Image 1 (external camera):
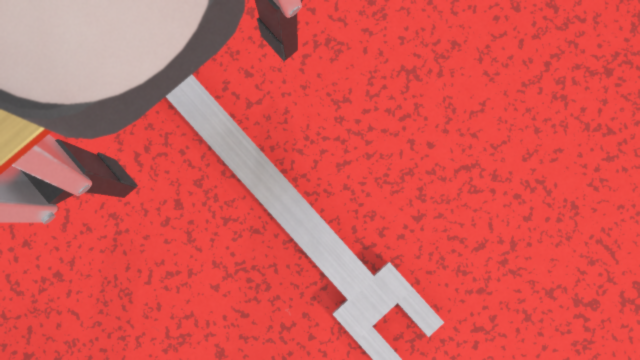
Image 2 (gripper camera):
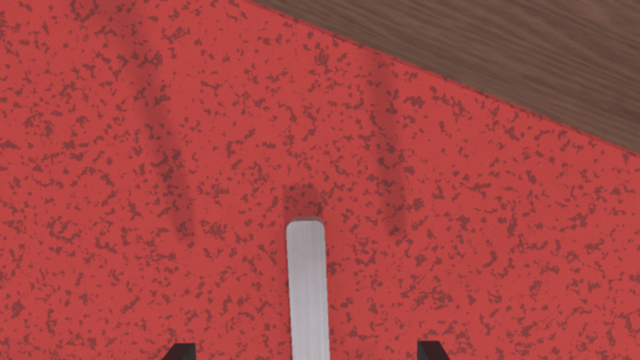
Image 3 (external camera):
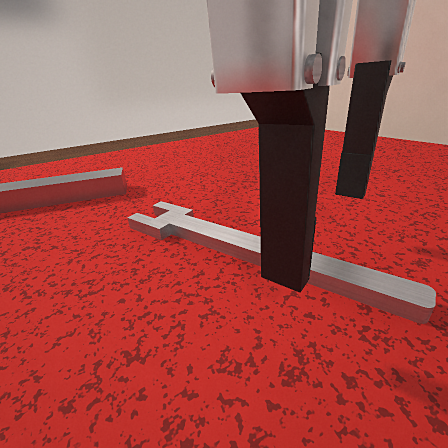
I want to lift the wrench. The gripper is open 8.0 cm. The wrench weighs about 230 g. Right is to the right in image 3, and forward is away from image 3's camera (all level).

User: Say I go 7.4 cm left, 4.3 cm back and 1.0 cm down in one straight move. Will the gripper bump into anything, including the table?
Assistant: No.
